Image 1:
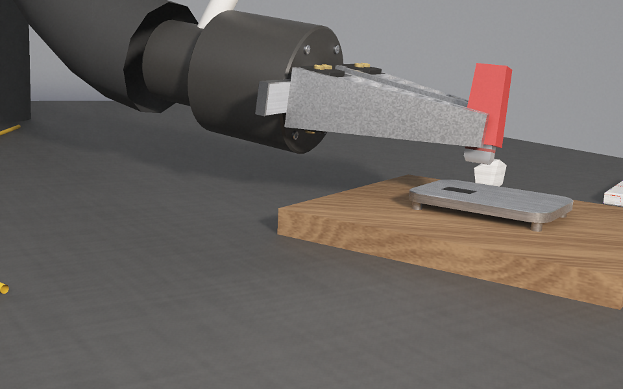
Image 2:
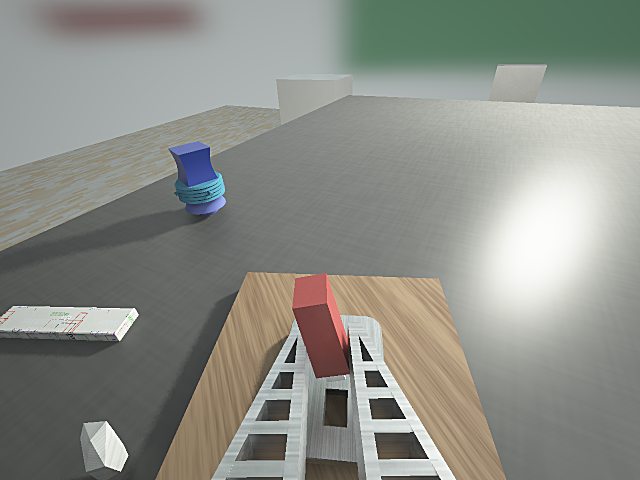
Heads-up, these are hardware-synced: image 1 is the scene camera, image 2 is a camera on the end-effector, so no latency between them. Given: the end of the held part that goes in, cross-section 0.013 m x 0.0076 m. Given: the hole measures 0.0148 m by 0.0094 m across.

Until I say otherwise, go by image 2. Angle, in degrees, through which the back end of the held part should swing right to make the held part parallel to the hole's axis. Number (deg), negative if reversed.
10
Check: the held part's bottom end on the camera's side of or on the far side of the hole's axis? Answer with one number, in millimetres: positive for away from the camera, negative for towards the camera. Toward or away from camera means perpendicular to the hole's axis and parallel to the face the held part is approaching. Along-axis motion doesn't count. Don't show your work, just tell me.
8
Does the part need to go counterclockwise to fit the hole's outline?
No
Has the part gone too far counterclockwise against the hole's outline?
Yes
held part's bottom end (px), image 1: (477, 163)
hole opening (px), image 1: (459, 190)
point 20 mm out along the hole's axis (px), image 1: (462, 150)
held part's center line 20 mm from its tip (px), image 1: (484, 122)
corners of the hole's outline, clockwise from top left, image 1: (441, 189), (449, 186), (476, 191), (469, 193)
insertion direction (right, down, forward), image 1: [-0.05, 0.98, 0.20]
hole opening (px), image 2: (335, 406)
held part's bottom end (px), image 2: (336, 369)
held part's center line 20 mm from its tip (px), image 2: (326, 339)
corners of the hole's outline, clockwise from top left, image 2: (326, 389), (347, 390), (346, 426), (323, 424)
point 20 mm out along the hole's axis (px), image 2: (335, 382)
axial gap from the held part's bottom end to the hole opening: 15 mm
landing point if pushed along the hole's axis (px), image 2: (337, 387)
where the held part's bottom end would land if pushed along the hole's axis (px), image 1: (475, 192)
